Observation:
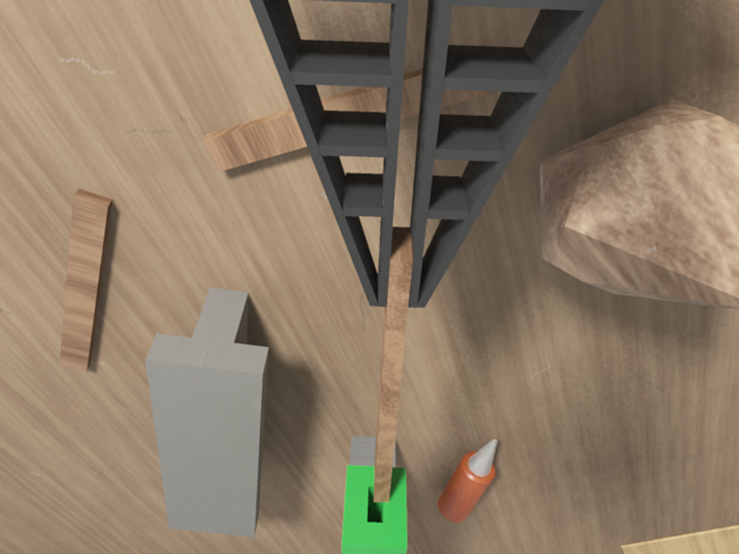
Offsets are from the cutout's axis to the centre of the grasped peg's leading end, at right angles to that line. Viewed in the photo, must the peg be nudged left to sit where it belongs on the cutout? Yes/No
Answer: Yes

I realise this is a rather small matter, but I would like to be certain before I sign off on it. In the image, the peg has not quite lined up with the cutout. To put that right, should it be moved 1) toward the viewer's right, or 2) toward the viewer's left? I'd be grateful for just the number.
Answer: 2

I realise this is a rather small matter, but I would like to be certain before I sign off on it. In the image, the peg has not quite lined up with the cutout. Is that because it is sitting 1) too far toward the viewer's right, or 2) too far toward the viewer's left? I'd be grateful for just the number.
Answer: 1

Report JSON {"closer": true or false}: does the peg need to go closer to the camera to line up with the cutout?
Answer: {"closer": true}

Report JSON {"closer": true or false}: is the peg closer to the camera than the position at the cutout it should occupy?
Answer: {"closer": false}

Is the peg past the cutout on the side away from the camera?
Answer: Yes
